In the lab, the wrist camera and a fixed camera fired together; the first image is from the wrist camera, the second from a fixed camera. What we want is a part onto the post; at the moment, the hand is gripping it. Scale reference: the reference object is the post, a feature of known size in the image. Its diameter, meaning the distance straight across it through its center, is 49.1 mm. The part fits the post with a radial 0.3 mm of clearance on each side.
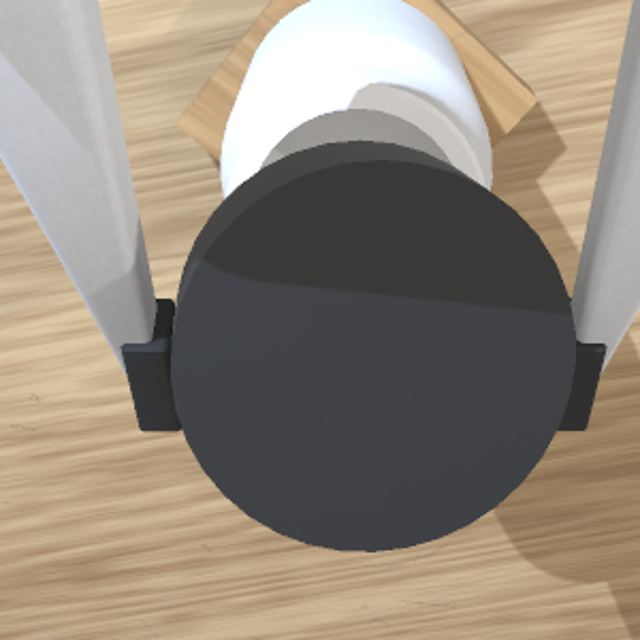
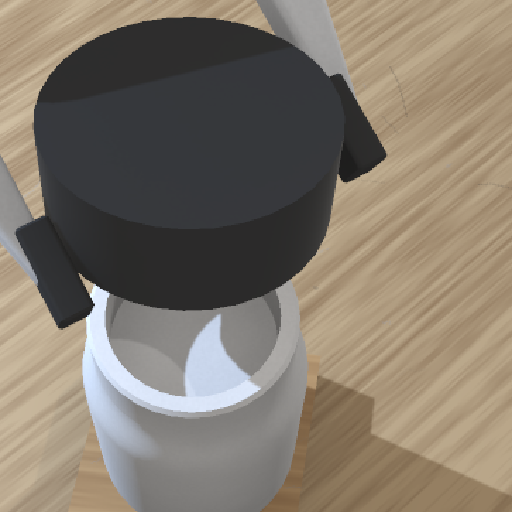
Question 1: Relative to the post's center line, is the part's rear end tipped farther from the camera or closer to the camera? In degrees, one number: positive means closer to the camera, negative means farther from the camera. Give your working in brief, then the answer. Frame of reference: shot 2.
If it were straight, the part would be seen about 33° from end-on
It's seen about 43° from end-on
Its rear end leans 43 - 33 = 10° farther from the camera, so its leading end points closer to the camera
=> -10
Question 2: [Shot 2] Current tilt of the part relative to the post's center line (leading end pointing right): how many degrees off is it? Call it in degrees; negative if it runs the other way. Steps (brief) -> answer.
Leading end at [187, 197]
20 mm back along its center line: [188, 118]
If it were straight, that would be at [184, 134]
The difference has a component of 4.5 px right
At about 5.79 px/mm, that's 4.5 / 5.79 = 0.8 mm
Its rear end leans asin(0.8 / 20) = 2° that way, so its leading end points left
=> -2
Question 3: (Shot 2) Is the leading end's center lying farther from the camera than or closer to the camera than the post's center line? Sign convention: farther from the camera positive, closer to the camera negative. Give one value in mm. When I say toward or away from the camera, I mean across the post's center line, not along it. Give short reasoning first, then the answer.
Shot 2: leading end at [187, 197], post at [192, 314]
Shot 1: leading end at [357, 325], post at [356, 218]
Let g be the gap along the axis, d the offset away from shot 2's camera, and s the offset to the right in shot 2
s ≈ 0.0 mm
In shot 2 it looks 21.9 mm out along the axis: 0.44 g + 0.9 d = 21.9
In shot 1 it looks 15.7 mm out along the axis: 0.32 g - 0.84 d + 0.45 s = 15.7
Solving: g = 49.5 mm, d = 0.2 mm
=> 0.2
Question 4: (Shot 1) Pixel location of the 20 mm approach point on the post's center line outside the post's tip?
[357, 255]
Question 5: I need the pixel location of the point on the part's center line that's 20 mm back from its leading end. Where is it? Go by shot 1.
[375, 366]
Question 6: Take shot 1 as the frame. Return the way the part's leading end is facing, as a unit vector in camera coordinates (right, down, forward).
[-0.12, -0.37, 0.92]
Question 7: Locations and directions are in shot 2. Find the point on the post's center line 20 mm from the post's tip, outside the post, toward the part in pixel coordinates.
[190, 272]
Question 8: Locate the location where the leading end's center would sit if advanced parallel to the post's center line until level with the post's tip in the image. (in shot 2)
[192, 313]
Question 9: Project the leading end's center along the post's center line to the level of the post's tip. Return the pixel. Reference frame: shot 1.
[356, 217]
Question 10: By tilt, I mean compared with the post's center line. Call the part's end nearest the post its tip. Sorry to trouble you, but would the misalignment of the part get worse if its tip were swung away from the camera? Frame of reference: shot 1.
Yes
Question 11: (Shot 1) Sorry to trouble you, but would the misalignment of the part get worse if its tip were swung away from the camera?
Yes
